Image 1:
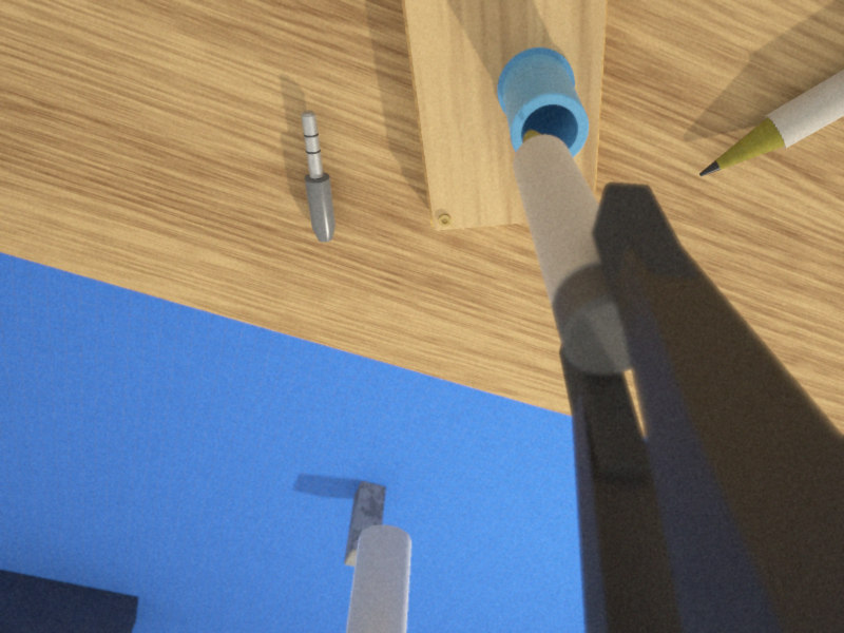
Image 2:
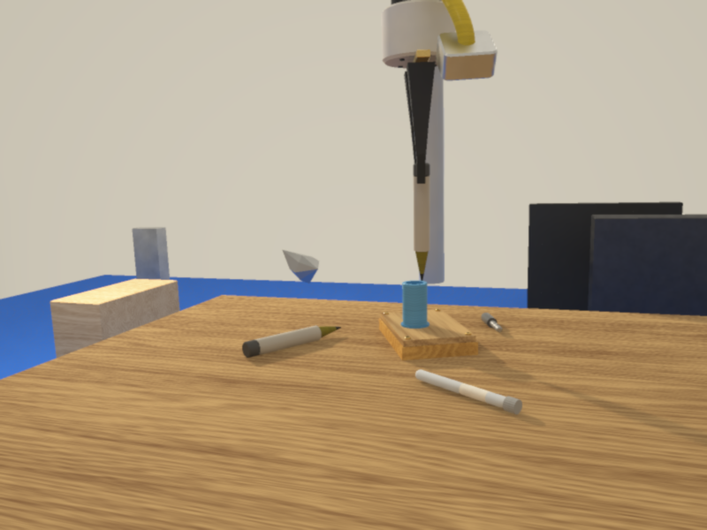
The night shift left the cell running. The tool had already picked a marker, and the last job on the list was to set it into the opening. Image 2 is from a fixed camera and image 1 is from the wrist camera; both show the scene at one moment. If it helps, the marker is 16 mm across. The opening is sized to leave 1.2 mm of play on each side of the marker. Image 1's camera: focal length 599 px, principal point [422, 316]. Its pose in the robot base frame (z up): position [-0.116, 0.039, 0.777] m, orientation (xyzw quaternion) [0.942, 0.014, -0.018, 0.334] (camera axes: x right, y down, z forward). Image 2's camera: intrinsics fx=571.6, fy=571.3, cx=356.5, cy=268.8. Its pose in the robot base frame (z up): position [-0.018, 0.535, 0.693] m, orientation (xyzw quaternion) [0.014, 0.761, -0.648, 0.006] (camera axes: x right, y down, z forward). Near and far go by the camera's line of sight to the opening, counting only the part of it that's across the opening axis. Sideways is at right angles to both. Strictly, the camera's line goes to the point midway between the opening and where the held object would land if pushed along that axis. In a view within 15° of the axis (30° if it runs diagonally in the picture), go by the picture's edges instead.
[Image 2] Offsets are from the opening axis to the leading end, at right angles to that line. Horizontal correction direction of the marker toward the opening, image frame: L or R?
L

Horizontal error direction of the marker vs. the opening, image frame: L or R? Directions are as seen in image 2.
R

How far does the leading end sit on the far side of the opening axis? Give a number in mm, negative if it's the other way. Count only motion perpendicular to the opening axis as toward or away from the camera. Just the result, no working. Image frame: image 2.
-0.3

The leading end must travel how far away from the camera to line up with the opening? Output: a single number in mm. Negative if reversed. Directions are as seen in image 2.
+0.3

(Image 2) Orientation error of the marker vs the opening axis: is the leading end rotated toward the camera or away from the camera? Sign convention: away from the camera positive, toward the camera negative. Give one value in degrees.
+6

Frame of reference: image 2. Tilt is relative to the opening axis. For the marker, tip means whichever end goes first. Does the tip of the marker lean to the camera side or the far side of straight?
It leans to the far side, by 6°.

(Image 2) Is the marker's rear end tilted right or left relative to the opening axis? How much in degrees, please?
0 deg

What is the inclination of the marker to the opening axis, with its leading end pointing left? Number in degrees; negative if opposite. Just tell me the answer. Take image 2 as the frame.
0
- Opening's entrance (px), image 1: [549, 132]
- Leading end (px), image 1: [528, 130]
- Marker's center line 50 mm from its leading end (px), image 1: [551, 186]
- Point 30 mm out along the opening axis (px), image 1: [562, 172]
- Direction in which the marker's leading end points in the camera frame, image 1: [0.03, -0.54, 0.84]
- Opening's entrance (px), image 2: [414, 282]
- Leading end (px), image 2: [421, 280]
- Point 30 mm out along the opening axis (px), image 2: [414, 253]
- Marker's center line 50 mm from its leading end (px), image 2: [421, 232]
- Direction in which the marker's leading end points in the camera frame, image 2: [0.03, 0.96, 0.26]
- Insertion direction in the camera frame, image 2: [0.03, 0.99, 0.16]
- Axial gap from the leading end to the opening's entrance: 1.9 mm
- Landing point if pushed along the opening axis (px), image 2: [421, 282]
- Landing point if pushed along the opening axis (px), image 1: [527, 128]

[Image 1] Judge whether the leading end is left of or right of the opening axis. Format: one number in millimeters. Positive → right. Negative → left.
-6.3

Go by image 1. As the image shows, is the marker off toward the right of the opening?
No
